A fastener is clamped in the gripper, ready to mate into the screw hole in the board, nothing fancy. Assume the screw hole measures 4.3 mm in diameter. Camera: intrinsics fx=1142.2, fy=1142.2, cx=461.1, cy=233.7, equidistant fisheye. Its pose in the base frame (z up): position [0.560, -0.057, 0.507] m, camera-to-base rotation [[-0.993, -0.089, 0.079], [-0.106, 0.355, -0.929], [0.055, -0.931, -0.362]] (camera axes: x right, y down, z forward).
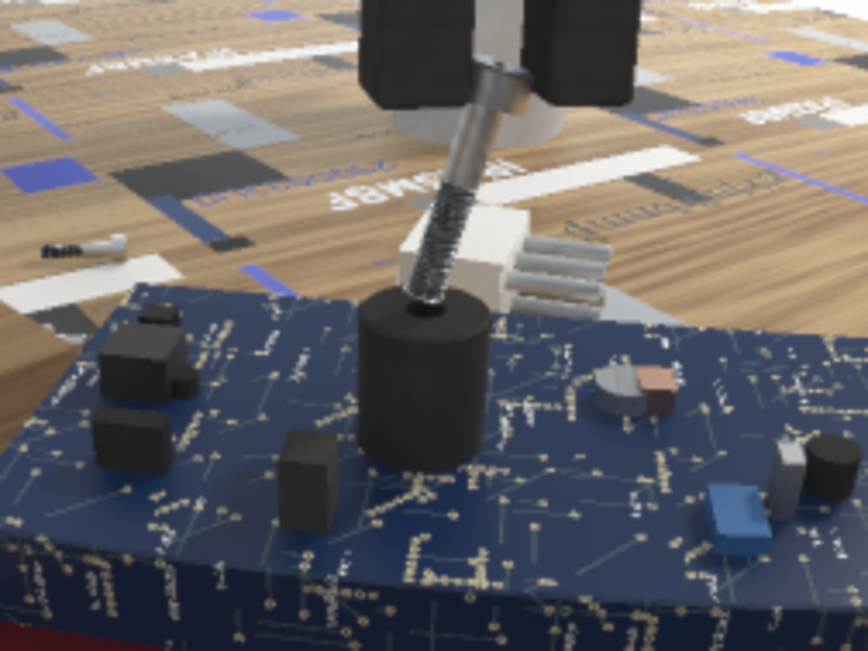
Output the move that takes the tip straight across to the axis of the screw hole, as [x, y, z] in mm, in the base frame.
[-0.2, -1.1, 0.0]

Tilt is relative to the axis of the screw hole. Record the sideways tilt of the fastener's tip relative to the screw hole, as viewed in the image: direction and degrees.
Left, 15°

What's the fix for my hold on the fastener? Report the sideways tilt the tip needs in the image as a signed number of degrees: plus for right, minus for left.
15°

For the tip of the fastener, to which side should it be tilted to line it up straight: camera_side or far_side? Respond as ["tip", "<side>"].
["tip", "far_side"]
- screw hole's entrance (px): (425, 309)
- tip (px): (422, 294)
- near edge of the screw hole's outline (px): (425, 318)
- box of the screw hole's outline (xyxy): [404, 300, 446, 318]
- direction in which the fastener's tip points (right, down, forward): [-0.31, 0.91, 0.27]
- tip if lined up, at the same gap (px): (426, 290)
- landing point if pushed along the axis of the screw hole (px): (421, 313)
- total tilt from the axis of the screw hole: 15°
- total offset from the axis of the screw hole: 1.1 mm
